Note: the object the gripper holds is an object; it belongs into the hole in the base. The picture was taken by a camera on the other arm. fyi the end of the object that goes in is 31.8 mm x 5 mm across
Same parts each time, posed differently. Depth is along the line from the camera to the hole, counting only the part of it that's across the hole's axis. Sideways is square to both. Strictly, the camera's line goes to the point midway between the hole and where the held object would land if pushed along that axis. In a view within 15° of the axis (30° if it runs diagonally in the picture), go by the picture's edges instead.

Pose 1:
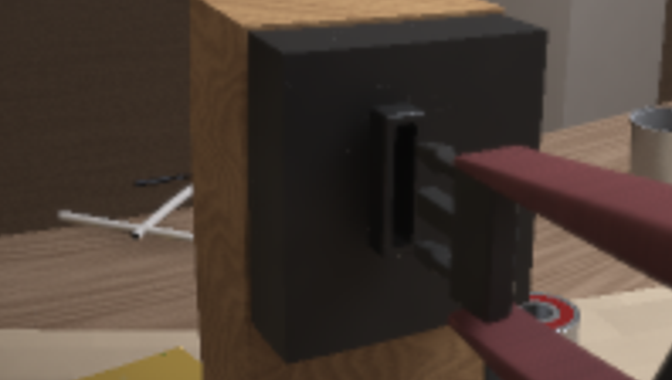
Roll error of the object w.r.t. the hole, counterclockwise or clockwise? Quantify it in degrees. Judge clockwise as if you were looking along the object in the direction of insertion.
0 degrees

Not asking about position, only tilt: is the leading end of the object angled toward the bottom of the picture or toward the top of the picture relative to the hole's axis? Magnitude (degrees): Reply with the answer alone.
0 degrees

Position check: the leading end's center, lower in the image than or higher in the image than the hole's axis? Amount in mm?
0.0 mm

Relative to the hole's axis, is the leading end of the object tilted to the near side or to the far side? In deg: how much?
0 degrees

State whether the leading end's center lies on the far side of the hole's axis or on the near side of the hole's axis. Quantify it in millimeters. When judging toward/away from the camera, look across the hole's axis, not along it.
0.0 mm

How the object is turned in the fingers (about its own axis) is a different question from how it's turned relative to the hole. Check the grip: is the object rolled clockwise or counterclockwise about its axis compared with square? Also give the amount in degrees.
0 degrees

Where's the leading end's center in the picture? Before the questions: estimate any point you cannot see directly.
(423, 199)

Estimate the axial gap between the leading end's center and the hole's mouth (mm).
9.1 mm

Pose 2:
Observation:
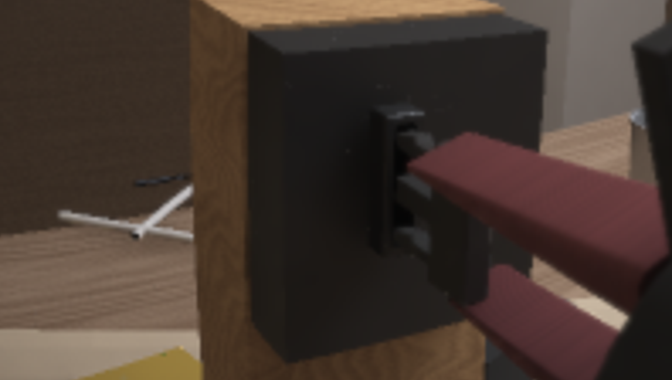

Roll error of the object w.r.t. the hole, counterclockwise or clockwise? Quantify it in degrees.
0 degrees

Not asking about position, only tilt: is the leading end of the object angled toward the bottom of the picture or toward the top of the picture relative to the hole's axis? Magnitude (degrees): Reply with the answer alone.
0 degrees

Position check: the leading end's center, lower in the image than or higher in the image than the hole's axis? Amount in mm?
0.0 mm

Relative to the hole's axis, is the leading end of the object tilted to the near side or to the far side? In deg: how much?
0 degrees

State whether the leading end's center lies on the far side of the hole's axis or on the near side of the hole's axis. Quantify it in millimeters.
Near side, 0.1 mm

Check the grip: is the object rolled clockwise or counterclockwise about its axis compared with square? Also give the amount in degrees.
Clockwise, 19 degrees

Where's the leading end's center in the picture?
(404, 186)

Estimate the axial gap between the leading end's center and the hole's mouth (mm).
0.2 mm

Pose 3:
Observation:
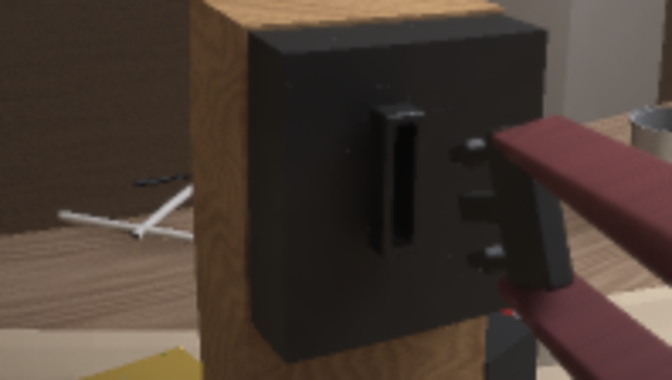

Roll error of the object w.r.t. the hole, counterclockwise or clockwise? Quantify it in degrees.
Counterclockwise, 1 degree

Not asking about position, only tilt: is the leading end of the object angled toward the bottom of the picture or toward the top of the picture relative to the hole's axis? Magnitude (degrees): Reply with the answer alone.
Down, 16 degrees

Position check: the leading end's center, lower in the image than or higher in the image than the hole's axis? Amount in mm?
Higher, 4.2 mm

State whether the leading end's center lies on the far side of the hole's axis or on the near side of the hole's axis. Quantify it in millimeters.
Far side, 6.6 mm

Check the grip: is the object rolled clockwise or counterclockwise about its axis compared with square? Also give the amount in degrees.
Clockwise, 10 degrees

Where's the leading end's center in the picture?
(467, 206)

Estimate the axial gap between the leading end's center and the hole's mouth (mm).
16.0 mm

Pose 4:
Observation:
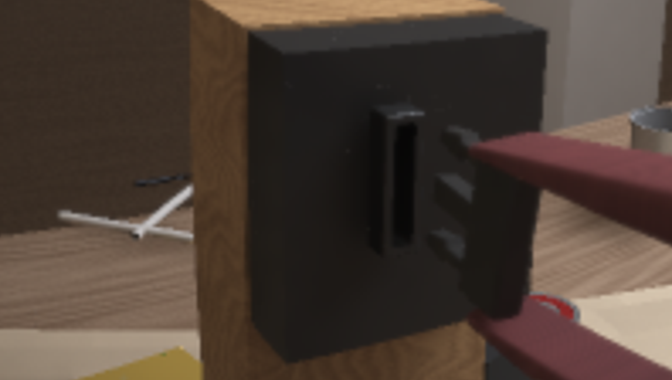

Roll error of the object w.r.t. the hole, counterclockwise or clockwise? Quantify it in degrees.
Clockwise, 4 degrees

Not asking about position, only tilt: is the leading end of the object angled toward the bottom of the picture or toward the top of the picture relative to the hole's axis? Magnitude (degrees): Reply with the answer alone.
Up, 4 degrees

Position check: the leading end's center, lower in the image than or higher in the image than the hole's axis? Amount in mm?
Higher, 5.1 mm

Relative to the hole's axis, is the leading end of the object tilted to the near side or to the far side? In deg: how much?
Far side, 2 degrees

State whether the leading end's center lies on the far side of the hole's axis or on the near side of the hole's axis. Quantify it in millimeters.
Near side, 4.6 mm

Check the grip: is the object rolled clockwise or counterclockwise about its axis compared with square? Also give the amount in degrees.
Clockwise, 6 degrees

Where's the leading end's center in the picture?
(442, 186)

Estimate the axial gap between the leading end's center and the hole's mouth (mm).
18.0 mm

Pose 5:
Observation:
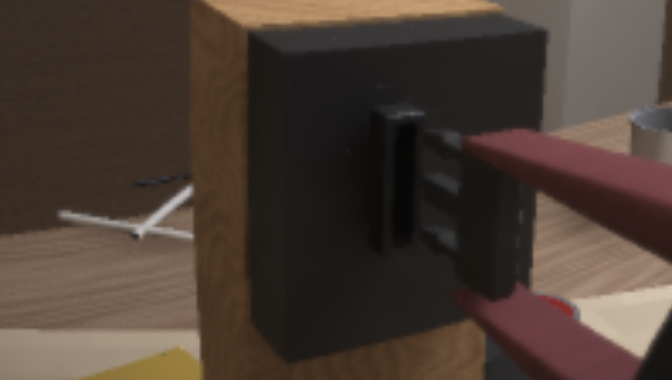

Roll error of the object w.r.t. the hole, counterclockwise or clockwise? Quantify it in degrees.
Clockwise, 2 degrees

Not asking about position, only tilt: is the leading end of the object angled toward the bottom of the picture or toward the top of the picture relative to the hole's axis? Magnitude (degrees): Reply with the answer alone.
Down, 2 degrees

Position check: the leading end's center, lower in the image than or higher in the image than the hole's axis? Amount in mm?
Higher, 3.7 mm

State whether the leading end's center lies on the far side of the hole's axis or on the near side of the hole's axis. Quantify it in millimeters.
Far side, 5.3 mm

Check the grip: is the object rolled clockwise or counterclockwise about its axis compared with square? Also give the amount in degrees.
Clockwise, 2 degrees

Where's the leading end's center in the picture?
(430, 185)

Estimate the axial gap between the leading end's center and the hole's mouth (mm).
1.6 mm

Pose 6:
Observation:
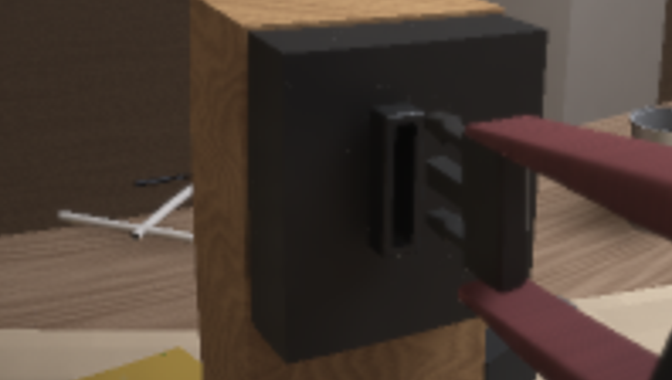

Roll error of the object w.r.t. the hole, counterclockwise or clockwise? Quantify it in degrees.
Counterclockwise, 5 degrees

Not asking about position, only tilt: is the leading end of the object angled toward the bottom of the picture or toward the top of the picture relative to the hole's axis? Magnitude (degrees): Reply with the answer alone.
Up, 2 degrees

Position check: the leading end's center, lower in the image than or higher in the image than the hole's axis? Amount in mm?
Higher, 7.4 mm

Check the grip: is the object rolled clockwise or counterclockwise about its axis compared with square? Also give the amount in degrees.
Counterclockwise, 5 degrees

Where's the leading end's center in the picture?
(433, 169)

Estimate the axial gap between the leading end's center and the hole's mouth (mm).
8.9 mm

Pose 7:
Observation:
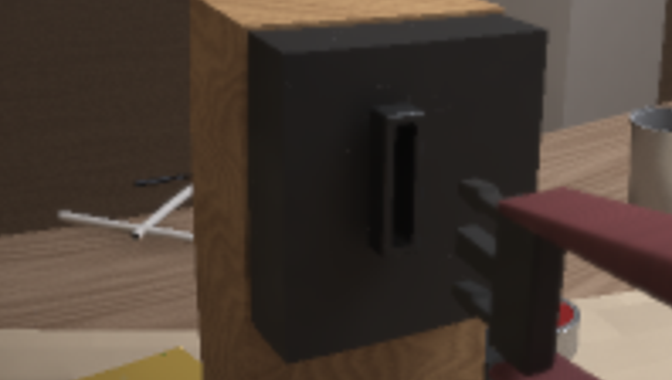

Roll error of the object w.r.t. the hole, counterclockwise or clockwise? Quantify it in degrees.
0 degrees

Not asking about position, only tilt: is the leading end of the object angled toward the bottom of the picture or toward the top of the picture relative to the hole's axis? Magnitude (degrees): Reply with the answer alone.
Up, 3 degrees

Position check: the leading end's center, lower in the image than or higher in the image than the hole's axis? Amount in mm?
Lower, 2.2 mm

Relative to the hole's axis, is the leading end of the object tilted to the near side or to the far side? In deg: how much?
Far side, 2 degrees

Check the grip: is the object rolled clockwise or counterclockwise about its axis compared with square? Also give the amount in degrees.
0 degrees

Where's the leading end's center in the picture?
(464, 238)

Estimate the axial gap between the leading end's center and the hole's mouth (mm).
28.6 mm

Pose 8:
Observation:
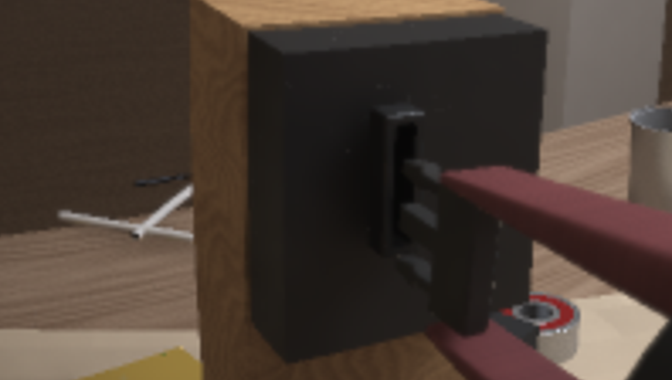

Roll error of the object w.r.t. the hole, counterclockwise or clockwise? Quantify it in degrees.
Clockwise, 3 degrees

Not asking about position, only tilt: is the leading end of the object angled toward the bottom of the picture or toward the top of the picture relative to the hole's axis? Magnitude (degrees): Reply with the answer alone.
0 degrees

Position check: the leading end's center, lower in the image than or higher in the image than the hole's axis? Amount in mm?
Lower, 5.3 mm

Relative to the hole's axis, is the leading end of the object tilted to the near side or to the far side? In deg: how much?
0 degrees

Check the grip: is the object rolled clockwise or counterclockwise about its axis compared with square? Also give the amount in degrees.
0 degrees

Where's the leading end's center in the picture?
(407, 215)

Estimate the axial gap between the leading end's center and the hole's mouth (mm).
2.7 mm
